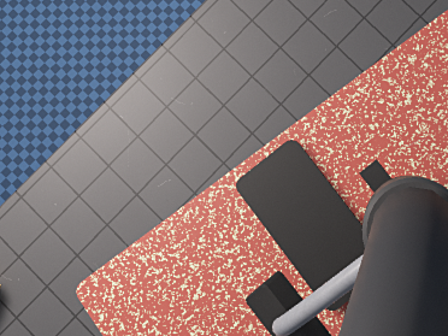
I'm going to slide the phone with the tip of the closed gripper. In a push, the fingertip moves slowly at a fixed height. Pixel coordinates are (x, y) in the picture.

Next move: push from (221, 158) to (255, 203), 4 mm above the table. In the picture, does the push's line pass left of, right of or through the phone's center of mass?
Left of it

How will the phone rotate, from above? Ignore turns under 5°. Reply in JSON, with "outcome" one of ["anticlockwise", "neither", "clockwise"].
{"outcome": "anticlockwise"}
